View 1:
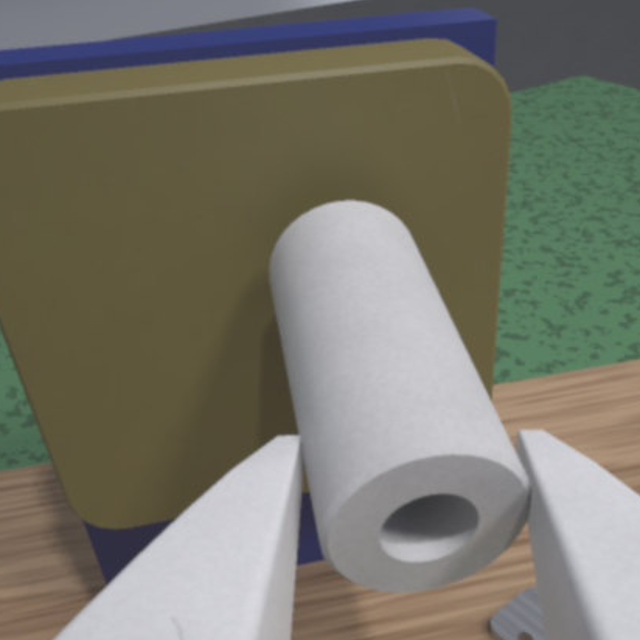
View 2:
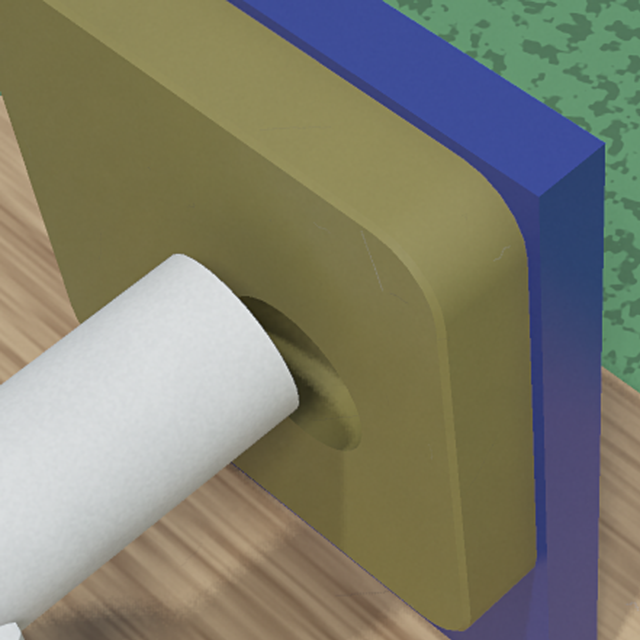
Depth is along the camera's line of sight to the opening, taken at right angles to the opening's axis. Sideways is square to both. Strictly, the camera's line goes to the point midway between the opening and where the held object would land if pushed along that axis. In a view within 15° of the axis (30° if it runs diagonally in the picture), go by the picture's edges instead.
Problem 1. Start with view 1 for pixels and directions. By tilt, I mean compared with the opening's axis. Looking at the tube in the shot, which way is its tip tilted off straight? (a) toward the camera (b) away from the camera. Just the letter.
a
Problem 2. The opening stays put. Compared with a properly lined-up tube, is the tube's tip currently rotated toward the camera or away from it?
The tip is rotated 3° toward the camera.
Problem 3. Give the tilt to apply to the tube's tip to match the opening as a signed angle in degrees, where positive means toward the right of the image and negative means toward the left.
-5°
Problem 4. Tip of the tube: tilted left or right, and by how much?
Right by 5°
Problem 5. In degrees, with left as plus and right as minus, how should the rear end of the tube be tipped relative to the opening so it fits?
-5°
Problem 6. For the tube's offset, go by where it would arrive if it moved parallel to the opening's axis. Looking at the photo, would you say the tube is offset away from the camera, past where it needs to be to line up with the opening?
No
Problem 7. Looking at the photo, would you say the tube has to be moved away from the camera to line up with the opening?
Yes
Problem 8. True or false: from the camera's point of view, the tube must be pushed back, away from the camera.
True
